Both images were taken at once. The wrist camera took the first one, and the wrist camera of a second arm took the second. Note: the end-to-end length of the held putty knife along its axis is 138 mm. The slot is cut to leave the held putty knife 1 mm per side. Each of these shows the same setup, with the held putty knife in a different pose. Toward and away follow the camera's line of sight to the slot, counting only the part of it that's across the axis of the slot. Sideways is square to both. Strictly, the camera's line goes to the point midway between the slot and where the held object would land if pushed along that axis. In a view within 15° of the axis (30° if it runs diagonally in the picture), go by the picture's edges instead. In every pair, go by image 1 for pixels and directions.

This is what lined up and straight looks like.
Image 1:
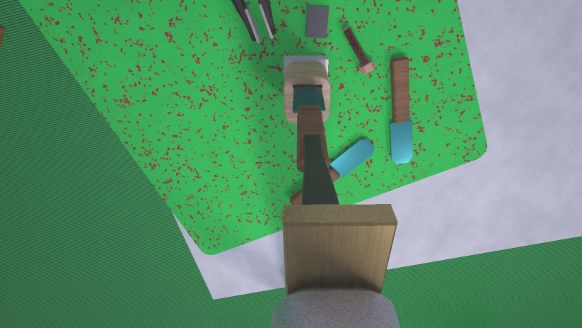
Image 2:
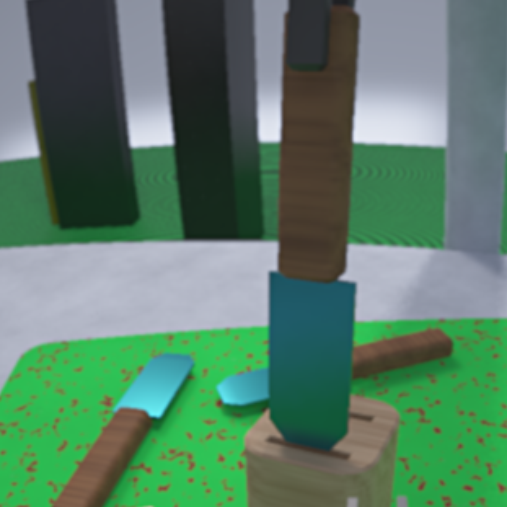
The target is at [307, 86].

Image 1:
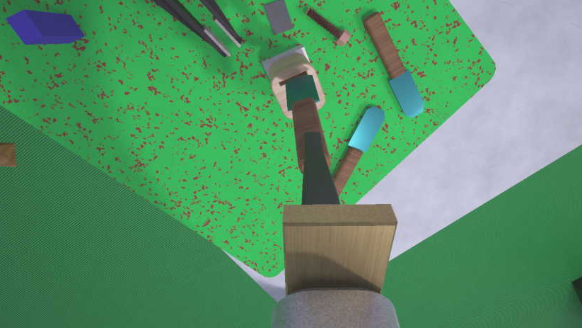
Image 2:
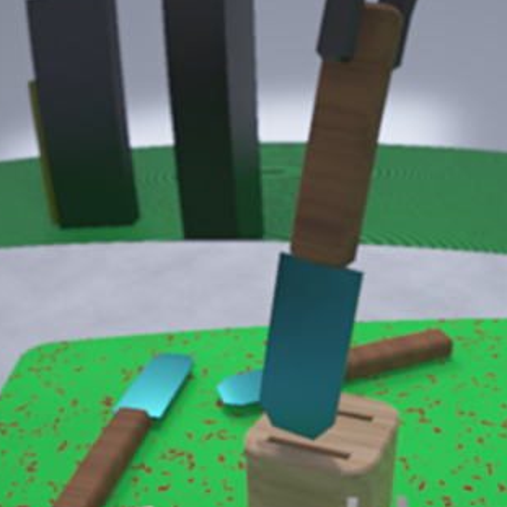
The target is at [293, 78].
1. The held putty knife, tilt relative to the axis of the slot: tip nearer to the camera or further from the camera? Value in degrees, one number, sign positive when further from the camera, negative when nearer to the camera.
-6
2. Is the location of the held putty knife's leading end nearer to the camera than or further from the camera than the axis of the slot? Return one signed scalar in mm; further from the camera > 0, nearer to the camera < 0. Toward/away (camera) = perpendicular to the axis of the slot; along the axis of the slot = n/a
0.0
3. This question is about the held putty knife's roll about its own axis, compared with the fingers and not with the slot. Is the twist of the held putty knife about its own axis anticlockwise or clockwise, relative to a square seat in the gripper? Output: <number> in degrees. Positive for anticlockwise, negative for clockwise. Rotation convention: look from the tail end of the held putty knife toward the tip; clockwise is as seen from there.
18
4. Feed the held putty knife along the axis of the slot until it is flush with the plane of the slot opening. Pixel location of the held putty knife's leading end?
[297, 76]
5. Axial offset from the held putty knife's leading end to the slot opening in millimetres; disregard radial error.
4.3 mm

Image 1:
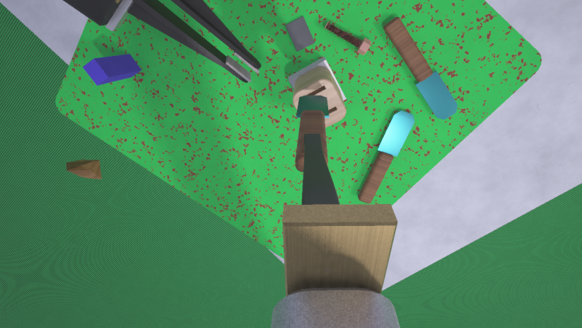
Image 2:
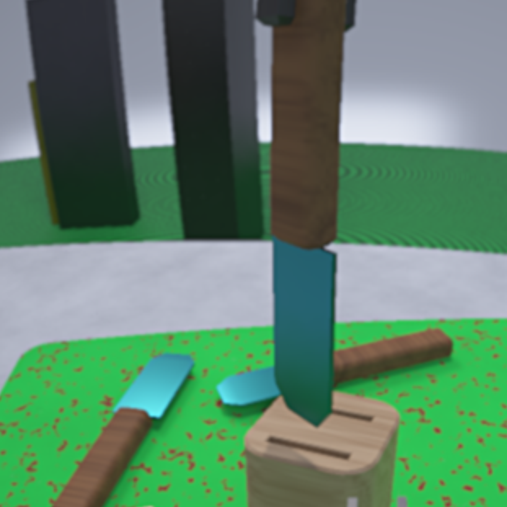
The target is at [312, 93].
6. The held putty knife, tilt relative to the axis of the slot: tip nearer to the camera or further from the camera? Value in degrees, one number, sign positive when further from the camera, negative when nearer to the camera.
2
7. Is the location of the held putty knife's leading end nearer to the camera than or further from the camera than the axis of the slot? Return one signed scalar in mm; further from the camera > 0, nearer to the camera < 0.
-2.3
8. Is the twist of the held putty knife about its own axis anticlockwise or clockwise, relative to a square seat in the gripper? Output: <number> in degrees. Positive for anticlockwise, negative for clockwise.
0
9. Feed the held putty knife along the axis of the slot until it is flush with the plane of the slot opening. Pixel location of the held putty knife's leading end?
[312, 91]
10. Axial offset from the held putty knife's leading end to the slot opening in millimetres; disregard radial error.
12.2 mm

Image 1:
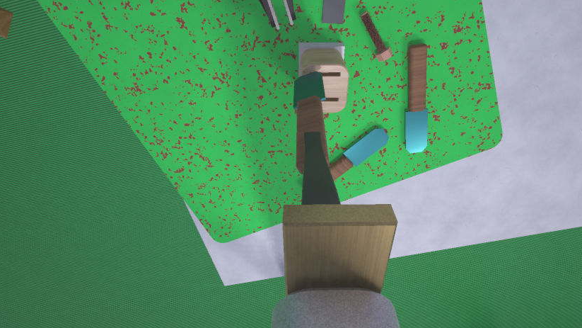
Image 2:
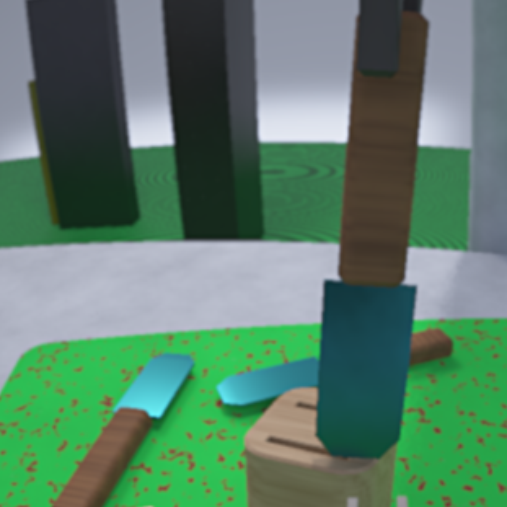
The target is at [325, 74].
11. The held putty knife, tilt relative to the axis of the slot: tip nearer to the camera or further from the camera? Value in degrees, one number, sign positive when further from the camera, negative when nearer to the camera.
-3
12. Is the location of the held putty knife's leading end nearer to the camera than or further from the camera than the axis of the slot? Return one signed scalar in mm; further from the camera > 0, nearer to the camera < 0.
-3.2
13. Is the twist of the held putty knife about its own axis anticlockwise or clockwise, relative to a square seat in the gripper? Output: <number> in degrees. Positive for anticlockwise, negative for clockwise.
19
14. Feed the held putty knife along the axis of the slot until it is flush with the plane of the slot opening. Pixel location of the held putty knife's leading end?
[307, 74]
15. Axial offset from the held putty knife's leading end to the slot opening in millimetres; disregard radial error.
0.3 mm
